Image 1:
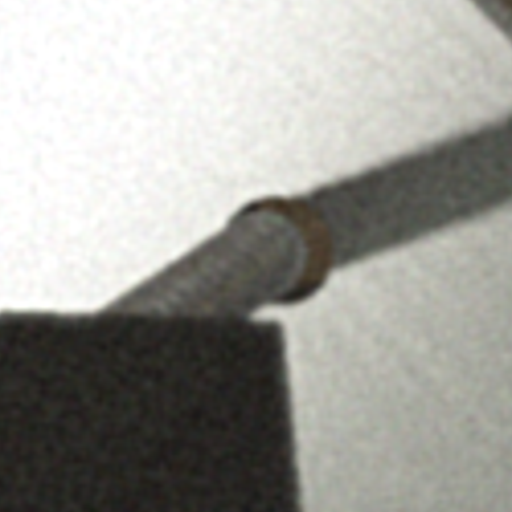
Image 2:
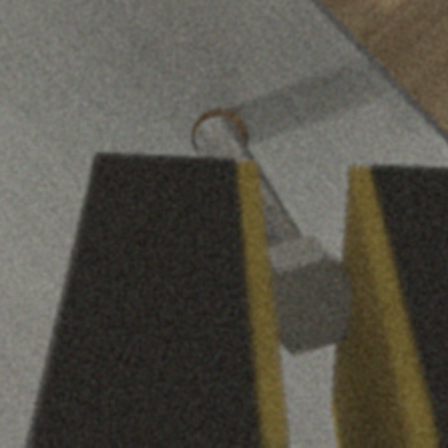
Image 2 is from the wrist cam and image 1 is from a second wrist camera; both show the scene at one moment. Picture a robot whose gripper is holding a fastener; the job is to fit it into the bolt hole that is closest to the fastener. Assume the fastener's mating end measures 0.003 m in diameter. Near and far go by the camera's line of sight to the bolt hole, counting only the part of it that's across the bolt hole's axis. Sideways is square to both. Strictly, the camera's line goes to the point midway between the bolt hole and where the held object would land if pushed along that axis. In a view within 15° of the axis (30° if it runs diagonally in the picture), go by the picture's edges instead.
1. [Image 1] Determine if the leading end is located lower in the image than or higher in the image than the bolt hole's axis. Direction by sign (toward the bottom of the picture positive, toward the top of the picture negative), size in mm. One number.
0

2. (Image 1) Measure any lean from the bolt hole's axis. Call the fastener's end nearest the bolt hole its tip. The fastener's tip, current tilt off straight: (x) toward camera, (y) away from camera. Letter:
y

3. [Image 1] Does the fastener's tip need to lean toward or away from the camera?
It needs to lean toward the camera.

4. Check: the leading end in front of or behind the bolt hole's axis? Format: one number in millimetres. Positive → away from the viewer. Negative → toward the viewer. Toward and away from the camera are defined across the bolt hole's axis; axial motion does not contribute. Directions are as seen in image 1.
0
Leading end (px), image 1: (261, 253)
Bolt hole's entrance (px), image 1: (276, 251)
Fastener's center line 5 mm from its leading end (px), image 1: (188, 304)
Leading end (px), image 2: (216, 137)
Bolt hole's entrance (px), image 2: (220, 136)
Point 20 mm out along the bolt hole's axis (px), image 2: (238, 283)
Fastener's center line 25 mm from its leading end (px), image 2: (305, 297)
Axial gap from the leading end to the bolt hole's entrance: 0 mm
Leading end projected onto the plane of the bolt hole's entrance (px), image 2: (215, 135)
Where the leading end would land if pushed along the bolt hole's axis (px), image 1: (268, 249)
